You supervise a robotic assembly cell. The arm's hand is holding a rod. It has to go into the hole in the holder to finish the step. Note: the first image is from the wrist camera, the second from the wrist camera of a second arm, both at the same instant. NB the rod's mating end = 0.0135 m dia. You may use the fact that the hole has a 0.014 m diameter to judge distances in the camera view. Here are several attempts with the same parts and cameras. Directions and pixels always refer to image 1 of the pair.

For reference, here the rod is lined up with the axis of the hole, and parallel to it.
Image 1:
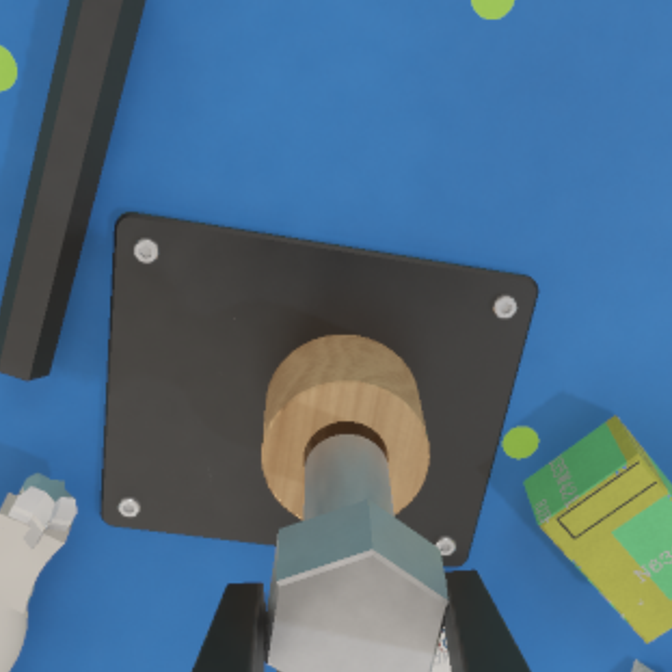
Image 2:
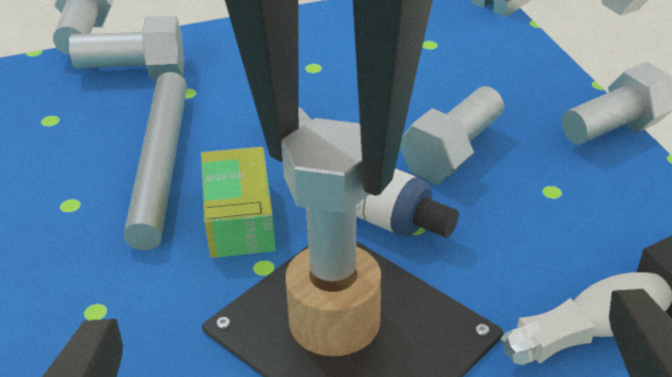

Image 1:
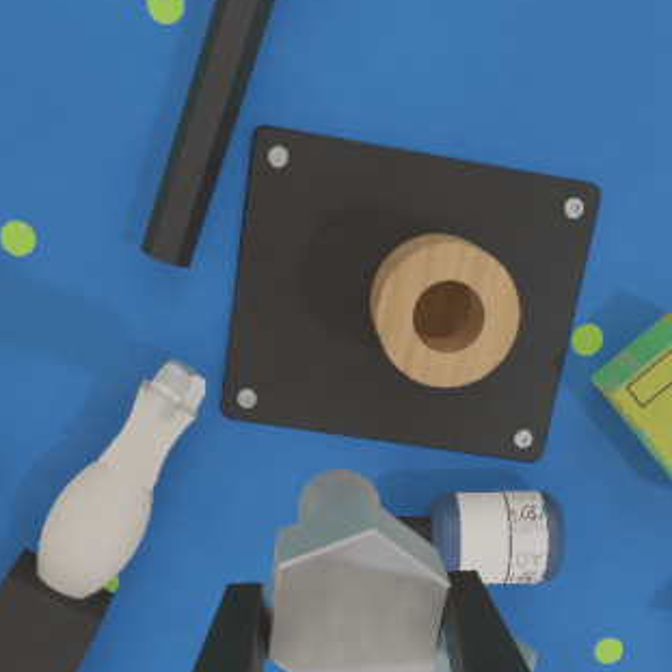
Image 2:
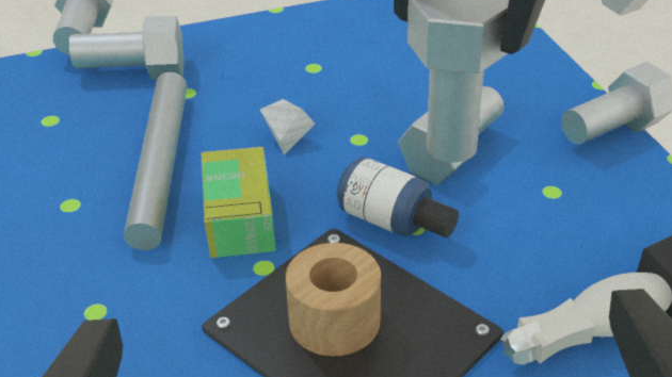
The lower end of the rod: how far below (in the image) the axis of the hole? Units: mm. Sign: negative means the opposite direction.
24.6
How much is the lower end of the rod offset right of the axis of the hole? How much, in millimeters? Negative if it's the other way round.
-22.8
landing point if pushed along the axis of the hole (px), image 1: [332, 442]

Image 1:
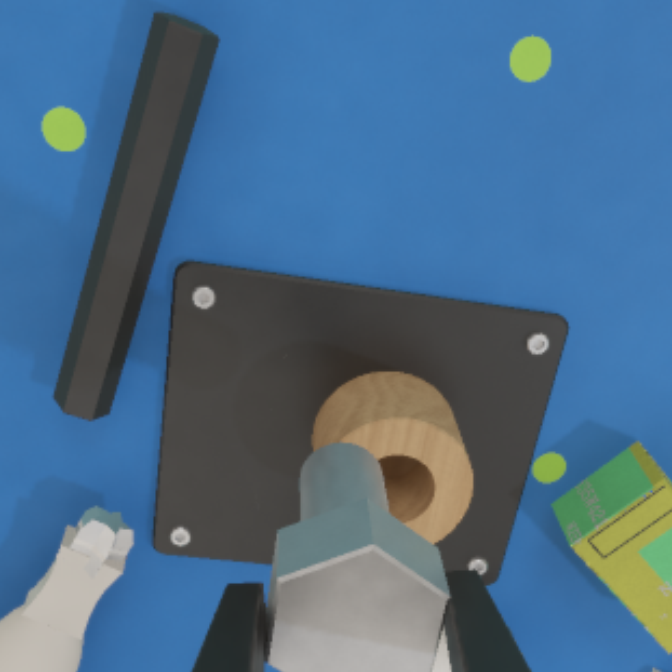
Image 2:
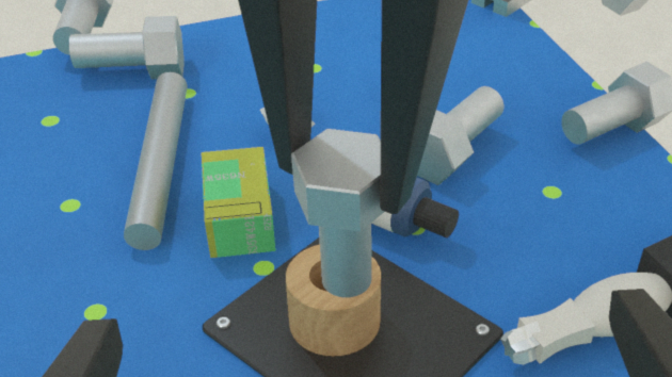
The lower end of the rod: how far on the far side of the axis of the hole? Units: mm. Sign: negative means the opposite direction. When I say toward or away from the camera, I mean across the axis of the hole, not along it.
-9.8
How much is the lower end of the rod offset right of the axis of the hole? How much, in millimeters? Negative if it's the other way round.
-8.7
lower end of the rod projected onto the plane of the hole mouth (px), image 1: [337, 449]

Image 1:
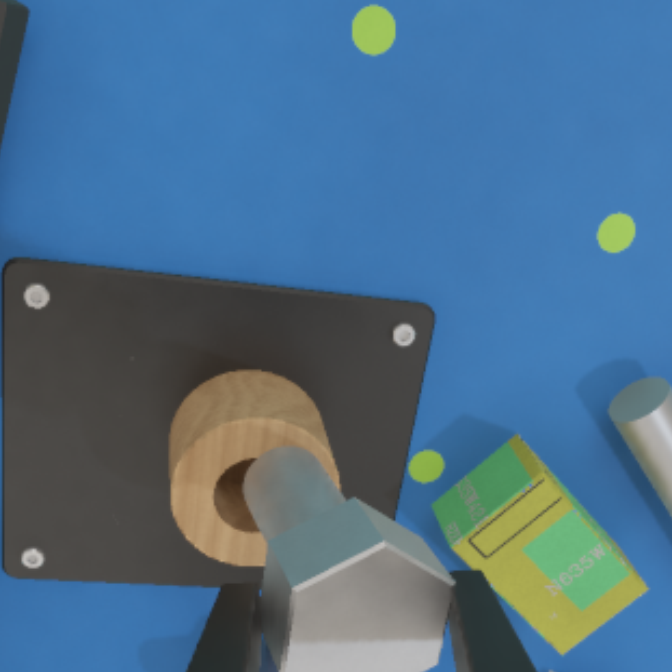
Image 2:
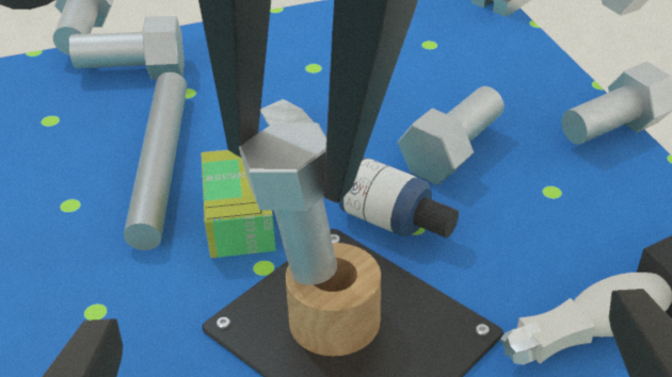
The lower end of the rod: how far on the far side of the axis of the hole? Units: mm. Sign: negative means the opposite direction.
-2.7
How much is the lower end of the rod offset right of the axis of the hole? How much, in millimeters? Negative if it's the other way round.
4.8
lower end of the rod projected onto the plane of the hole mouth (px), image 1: [282, 476]

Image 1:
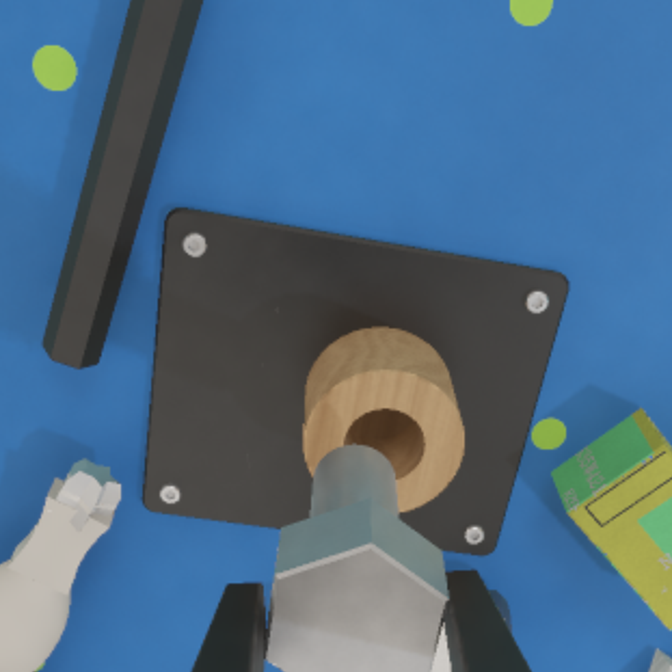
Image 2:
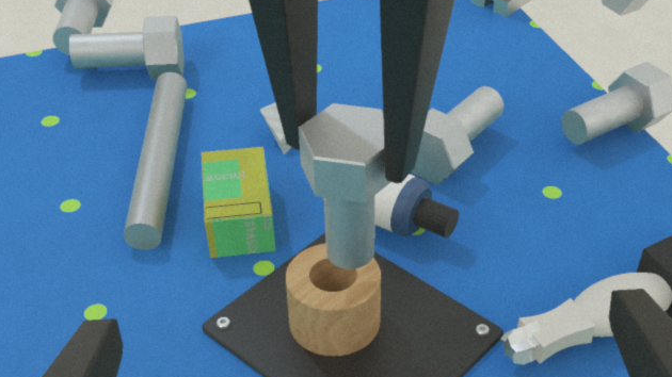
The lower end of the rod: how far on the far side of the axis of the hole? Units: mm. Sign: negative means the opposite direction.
0.4
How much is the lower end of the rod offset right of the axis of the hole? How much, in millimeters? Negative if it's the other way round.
-5.5
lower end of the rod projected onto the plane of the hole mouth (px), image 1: [352, 450]
